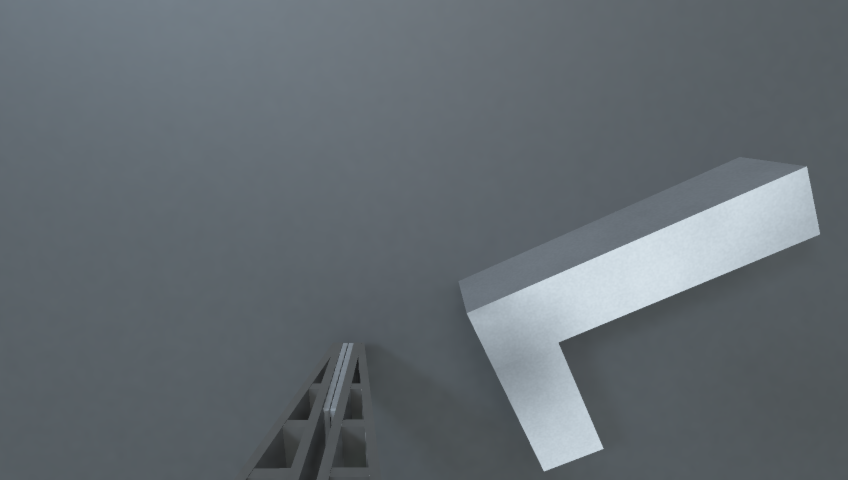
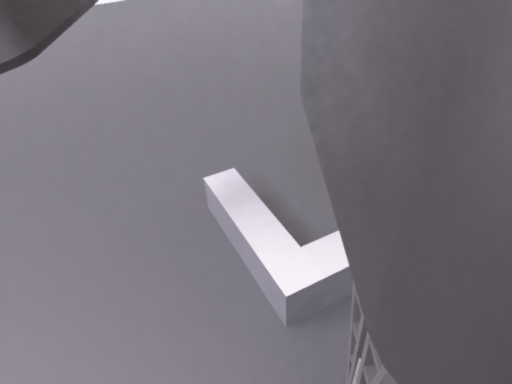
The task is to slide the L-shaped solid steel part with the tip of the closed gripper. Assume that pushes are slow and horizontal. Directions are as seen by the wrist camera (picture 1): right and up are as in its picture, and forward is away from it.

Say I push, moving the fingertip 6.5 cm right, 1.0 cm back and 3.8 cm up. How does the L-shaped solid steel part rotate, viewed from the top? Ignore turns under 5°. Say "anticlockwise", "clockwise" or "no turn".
clockwise

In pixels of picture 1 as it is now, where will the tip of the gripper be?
(563, 239)

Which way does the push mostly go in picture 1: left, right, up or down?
right

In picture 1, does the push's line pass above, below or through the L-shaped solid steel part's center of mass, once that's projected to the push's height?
Above it
